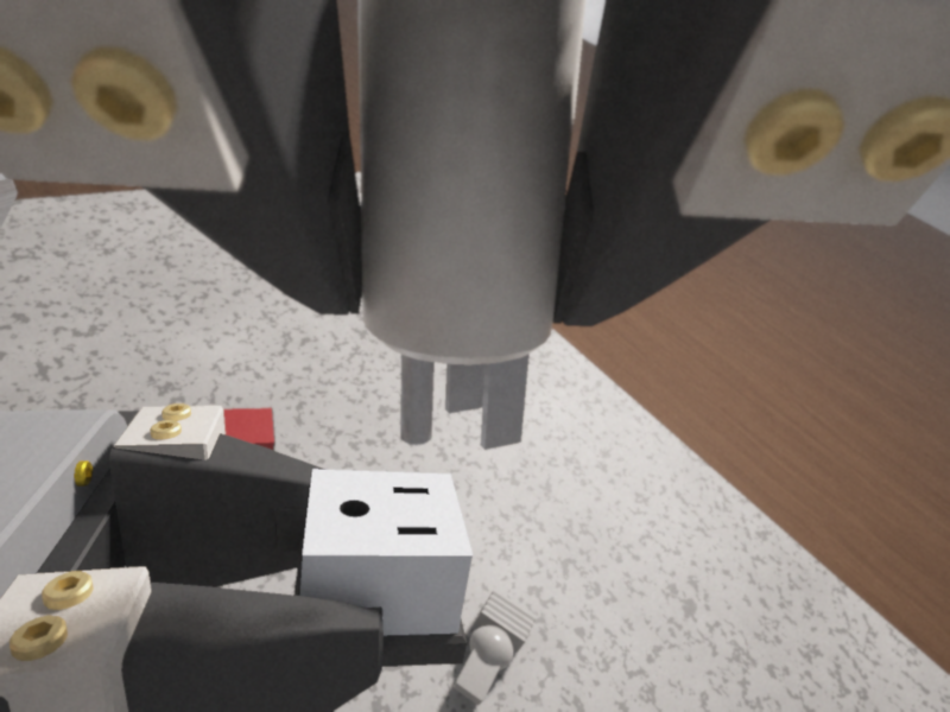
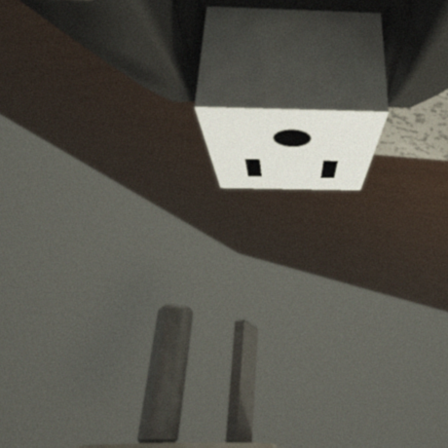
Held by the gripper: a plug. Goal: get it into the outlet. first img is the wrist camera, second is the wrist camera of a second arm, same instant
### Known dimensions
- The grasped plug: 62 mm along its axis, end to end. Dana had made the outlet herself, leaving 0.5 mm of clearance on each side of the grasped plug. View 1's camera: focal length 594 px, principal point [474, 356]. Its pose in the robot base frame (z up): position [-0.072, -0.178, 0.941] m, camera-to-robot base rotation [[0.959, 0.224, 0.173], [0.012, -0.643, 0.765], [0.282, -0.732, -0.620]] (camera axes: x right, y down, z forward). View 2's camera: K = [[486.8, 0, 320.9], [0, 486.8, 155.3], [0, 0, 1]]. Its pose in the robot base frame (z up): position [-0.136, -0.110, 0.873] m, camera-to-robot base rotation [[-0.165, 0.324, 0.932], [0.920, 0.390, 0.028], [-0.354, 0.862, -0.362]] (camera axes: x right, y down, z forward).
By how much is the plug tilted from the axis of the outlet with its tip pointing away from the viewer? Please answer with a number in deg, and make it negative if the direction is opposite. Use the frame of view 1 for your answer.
+1.0
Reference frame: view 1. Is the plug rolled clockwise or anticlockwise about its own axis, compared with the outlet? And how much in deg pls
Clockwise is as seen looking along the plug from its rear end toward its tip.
16.2° anticlockwise
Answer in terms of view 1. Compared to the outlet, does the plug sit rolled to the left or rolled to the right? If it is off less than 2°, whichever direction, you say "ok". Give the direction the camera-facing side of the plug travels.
Right
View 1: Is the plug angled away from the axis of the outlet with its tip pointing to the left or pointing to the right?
Right
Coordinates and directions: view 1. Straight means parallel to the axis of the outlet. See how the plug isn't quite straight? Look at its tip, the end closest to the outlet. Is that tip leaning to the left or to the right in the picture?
Right
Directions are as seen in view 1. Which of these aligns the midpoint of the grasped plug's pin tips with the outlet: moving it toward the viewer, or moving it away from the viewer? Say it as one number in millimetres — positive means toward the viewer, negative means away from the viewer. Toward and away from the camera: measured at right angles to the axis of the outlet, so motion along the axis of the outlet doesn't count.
-13
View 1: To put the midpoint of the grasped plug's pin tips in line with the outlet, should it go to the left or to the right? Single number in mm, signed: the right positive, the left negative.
-9
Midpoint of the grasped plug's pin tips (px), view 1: [451, 432]
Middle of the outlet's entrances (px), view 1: [386, 509]
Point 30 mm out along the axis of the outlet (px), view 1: [405, 359]
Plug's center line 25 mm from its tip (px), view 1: [458, 273]
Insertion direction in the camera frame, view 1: [-0.16, 0.93, 0.33]
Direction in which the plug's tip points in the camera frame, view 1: [-0.05, 0.93, 0.35]
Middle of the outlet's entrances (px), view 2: [291, 155]
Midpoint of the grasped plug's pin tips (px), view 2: [194, 317]
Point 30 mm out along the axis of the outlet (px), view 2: [287, 359]
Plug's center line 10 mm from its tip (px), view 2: [185, 392]
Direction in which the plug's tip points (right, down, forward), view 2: [-0.01, -0.85, 0.53]
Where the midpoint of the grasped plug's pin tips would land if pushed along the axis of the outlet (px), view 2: [209, 171]
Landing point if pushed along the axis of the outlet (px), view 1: [431, 559]
